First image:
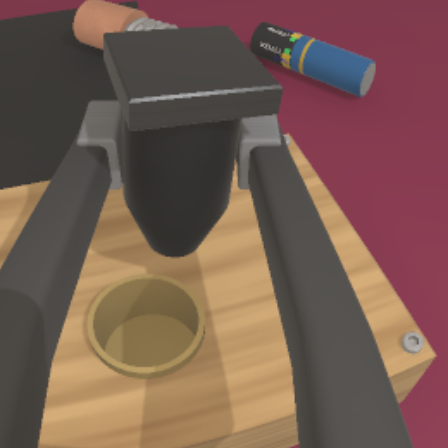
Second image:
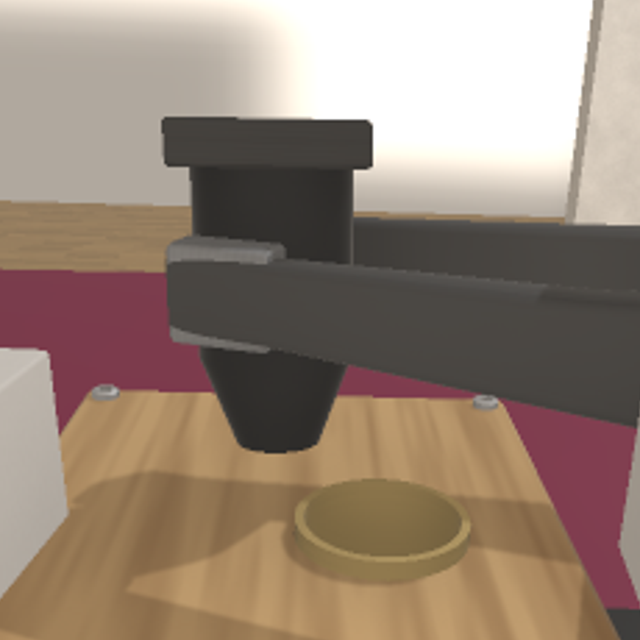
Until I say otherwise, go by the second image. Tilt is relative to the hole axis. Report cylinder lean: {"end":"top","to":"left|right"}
{"end":"top","to":"left"}
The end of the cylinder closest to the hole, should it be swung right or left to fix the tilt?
It should be swung left.
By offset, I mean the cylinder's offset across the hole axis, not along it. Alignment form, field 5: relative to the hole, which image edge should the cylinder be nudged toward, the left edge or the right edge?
Right edge
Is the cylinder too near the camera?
No
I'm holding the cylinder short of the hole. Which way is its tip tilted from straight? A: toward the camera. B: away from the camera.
A
